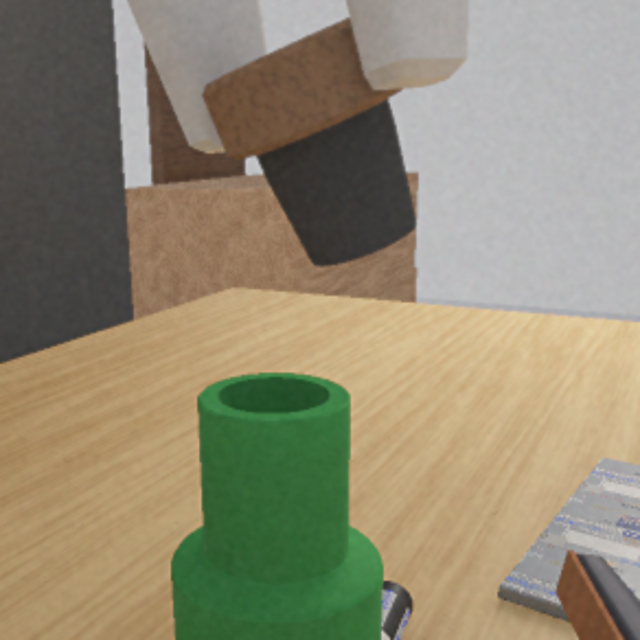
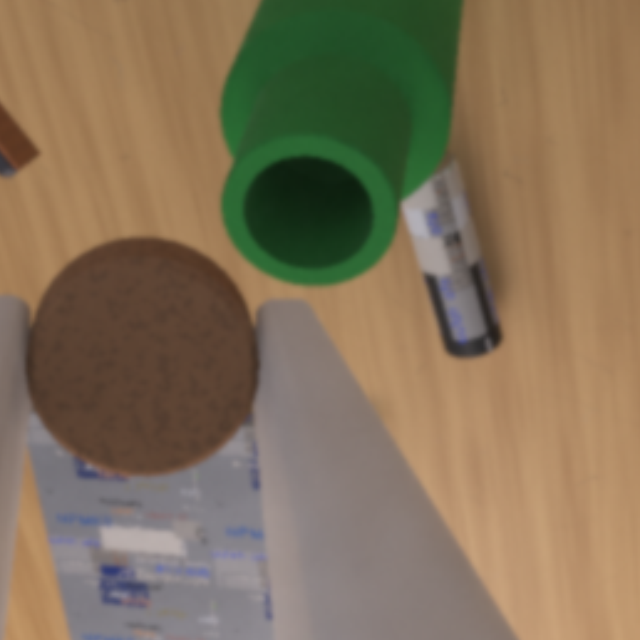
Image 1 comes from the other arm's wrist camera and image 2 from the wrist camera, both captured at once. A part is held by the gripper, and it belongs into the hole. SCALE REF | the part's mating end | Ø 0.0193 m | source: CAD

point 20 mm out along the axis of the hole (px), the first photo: (271, 280)
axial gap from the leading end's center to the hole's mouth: 28 mm
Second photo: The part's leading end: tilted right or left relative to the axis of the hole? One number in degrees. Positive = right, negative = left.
-8
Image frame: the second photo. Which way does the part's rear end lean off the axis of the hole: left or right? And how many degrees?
8° right
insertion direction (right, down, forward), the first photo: [0.03, 0.96, 0.28]
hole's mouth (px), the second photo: (307, 213)
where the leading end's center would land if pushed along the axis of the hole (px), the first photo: (360, 419)
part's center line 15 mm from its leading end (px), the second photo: (142, 333)
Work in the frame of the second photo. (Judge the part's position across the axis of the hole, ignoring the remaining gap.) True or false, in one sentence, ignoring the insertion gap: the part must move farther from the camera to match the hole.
False, it must not move farther from the camera.
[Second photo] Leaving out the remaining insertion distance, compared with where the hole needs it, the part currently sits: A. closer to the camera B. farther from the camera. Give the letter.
B
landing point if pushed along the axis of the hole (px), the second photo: (185, 198)
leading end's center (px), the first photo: (363, 242)
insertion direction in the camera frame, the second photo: [0.25, -0.55, 0.79]
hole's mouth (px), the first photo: (273, 394)
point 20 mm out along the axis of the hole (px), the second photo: (288, 286)
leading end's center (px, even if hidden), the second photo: (143, 297)
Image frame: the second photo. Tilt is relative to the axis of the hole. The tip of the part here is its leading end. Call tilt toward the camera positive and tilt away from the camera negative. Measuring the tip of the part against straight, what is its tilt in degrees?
-20°
